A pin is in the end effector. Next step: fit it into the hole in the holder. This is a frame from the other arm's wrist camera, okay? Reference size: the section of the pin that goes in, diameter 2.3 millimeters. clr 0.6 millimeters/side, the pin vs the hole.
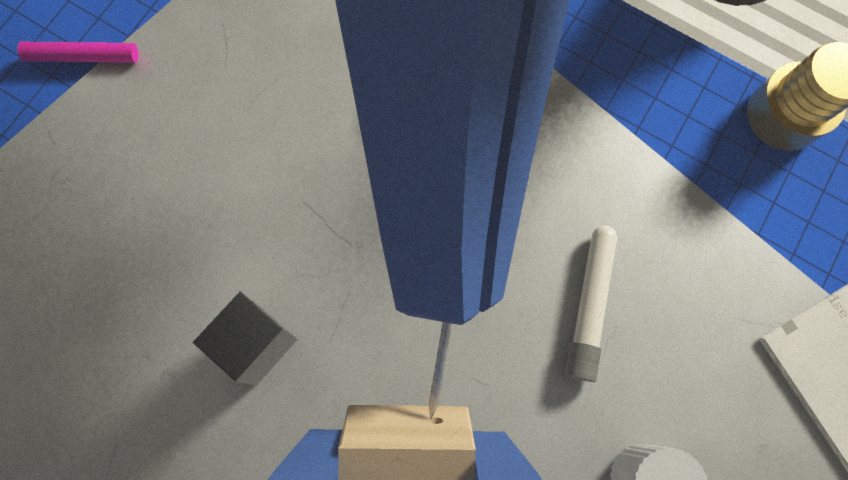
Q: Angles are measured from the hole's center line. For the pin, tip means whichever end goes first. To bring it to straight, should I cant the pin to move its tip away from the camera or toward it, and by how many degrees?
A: Tip away from the camera, 7.2°
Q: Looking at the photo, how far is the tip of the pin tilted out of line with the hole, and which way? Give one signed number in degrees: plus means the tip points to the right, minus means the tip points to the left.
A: -8.1°
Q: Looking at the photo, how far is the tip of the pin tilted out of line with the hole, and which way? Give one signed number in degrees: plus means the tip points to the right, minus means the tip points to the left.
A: -8.1°
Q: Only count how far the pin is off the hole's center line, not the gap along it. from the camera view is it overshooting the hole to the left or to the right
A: to the left
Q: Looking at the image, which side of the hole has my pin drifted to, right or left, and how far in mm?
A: Left, 1.3 mm
